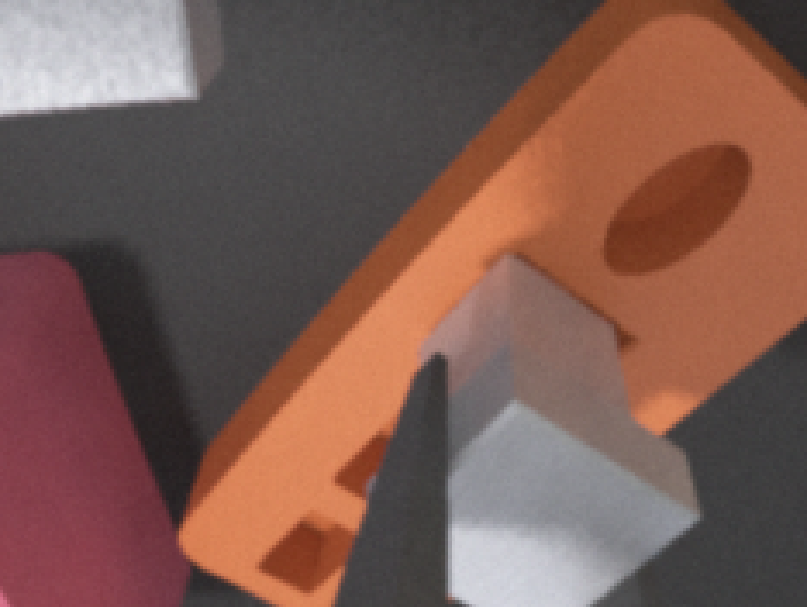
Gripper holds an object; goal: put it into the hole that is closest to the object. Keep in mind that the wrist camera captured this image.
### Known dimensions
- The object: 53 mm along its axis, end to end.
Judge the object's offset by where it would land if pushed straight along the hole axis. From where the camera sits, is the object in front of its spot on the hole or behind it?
in front
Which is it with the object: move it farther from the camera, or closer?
Move it farther from the camera, 5.1 mm.
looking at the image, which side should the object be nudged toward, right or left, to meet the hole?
right
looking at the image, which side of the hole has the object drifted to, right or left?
left
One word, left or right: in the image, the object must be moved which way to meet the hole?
right
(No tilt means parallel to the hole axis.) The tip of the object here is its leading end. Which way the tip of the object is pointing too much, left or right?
It points too much to the left.
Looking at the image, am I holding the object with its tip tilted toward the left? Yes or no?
Yes
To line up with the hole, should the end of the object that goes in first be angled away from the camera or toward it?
toward
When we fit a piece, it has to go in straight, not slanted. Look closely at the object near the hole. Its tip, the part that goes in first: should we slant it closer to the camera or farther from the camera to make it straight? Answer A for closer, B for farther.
A
